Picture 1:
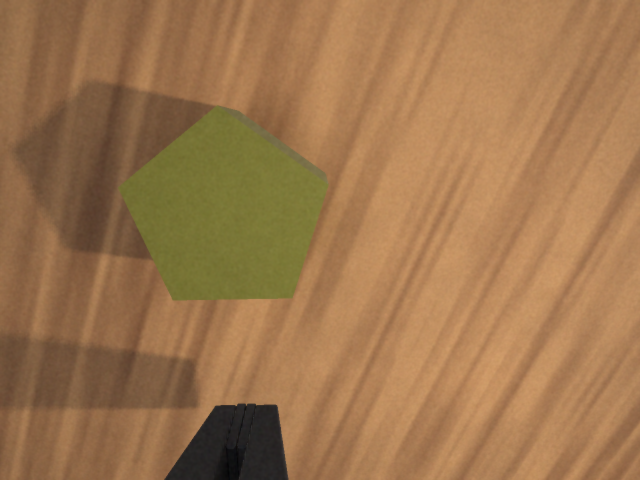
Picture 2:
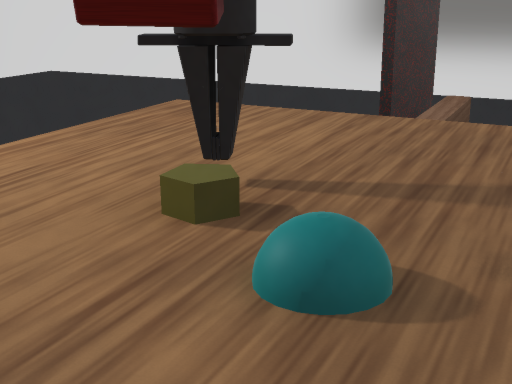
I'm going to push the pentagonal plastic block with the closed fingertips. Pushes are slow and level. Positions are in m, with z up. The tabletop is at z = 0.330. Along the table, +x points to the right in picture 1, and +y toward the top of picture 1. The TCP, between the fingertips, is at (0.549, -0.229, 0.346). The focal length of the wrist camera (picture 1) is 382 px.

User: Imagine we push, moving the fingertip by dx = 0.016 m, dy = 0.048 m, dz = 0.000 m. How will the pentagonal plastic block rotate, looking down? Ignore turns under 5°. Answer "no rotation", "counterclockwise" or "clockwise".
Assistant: counterclockwise

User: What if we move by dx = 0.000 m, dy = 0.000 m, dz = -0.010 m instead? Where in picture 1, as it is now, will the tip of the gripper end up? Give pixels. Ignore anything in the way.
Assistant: (254, 402)

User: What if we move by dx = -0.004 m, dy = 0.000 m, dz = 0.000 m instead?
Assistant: (235, 428)

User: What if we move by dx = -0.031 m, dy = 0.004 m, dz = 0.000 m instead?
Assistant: (128, 418)
